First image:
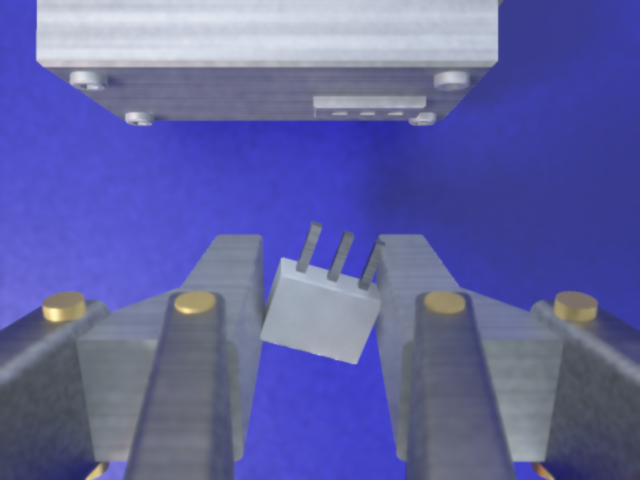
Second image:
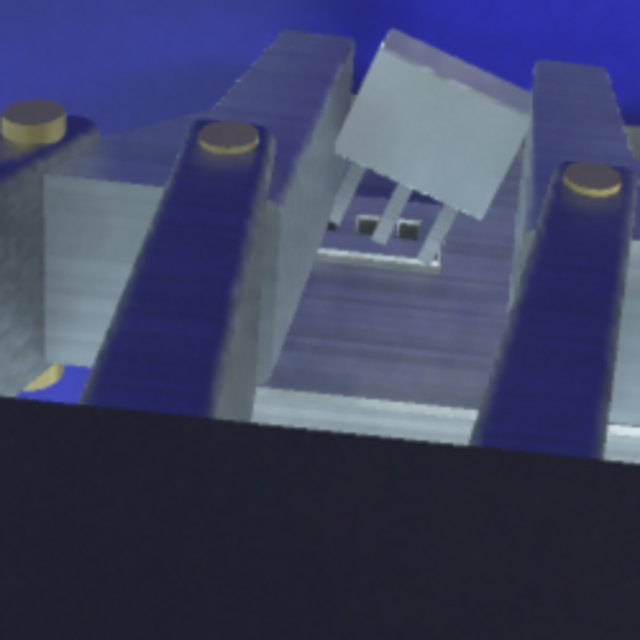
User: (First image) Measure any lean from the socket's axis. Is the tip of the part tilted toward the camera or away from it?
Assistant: toward
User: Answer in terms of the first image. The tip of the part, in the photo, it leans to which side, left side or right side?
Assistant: right
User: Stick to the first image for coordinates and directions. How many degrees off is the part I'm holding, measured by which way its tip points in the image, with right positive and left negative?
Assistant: 20°
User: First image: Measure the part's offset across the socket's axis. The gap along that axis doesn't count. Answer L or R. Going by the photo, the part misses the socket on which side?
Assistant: L
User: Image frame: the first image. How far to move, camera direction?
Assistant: 18 mm away from the camera.
